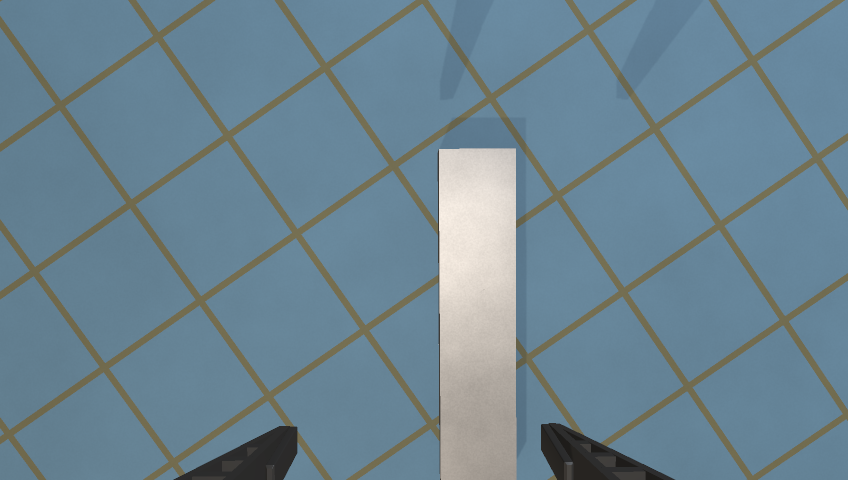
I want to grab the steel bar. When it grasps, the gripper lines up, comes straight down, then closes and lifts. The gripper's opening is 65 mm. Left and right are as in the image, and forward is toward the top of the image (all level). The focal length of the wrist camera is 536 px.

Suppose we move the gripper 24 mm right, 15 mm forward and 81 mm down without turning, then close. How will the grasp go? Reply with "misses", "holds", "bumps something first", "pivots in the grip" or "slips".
misses
